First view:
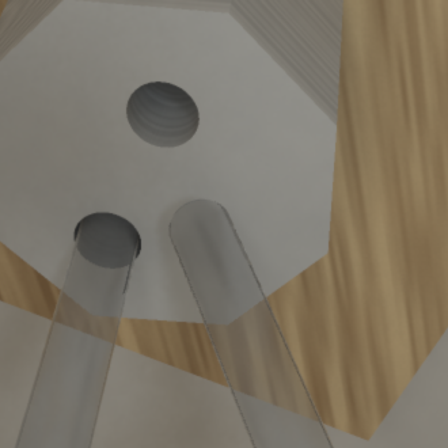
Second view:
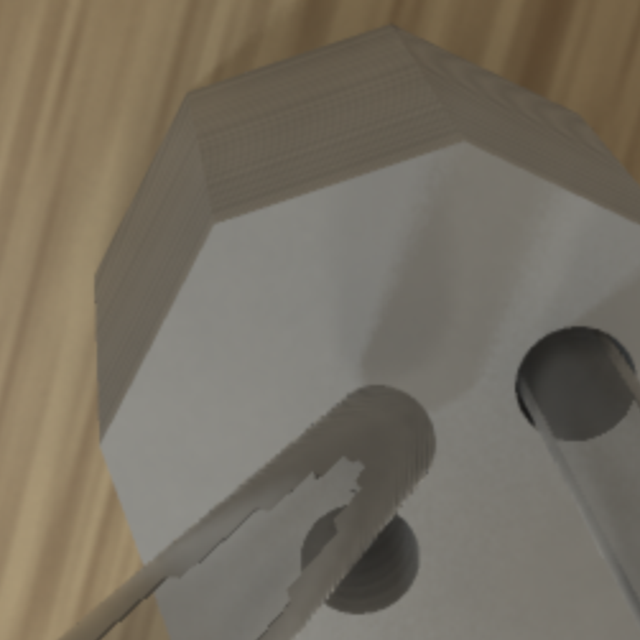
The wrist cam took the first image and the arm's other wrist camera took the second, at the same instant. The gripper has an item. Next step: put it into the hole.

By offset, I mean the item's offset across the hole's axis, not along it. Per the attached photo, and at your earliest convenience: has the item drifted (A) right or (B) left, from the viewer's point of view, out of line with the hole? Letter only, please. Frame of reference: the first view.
A

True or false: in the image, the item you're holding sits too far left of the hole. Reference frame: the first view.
False

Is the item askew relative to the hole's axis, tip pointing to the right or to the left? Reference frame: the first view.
Left

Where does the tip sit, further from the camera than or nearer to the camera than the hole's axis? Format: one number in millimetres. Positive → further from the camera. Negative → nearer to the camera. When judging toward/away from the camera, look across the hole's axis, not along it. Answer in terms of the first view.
12.2

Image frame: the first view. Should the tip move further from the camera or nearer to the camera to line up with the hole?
Nearer
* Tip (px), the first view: [198, 223]
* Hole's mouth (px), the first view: [162, 115]
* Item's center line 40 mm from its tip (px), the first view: [271, 395]
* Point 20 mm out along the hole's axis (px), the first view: [145, 186]
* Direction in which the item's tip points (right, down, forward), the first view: [-0.34, -0.72, 0.61]
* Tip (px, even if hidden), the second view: [381, 439]
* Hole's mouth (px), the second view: [360, 558]
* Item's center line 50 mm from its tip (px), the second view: [260, 564]
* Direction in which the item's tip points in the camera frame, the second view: [0.29, -0.02, 0.96]
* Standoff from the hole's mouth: 8.0 mm
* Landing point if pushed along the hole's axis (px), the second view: [370, 406]
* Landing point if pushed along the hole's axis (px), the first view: [203, 195]

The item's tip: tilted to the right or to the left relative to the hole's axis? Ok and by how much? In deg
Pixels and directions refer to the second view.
Right, 13°

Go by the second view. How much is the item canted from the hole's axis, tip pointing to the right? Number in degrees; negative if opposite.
13

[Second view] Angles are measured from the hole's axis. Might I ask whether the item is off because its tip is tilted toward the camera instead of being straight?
No

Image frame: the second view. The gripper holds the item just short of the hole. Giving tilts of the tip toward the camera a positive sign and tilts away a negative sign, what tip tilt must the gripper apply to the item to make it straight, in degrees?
+16°
